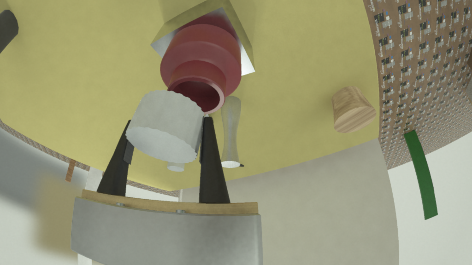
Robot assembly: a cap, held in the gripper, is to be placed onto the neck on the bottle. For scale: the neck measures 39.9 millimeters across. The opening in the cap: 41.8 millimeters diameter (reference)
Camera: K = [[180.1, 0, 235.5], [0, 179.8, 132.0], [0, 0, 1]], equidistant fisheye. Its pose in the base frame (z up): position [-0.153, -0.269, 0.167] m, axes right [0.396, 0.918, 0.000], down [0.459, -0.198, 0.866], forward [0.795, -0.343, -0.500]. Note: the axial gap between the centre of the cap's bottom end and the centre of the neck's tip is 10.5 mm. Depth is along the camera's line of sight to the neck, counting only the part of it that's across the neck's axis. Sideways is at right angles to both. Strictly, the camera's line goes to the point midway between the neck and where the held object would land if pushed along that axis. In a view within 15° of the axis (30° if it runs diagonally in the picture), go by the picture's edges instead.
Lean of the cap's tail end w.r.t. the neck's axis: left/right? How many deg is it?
7° left
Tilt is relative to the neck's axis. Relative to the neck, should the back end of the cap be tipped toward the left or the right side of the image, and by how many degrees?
Toward the right side, 7 degrees
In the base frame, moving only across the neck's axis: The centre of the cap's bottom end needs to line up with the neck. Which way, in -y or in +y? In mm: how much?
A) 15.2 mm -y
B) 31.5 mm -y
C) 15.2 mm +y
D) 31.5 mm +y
C
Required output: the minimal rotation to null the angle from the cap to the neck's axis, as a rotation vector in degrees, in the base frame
[-5, 4, 0]
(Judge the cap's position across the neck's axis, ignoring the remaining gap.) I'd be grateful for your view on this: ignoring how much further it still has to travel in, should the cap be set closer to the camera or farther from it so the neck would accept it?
closer
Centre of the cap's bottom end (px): (172, 113)
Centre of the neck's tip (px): (195, 98)
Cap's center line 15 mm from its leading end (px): (165, 133)
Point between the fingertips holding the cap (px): (168, 120)
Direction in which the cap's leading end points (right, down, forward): [0.11, -0.85, 0.52]
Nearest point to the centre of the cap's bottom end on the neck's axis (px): (193, 110)
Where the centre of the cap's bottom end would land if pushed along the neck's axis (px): (175, 101)
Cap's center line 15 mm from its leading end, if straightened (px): (167, 133)
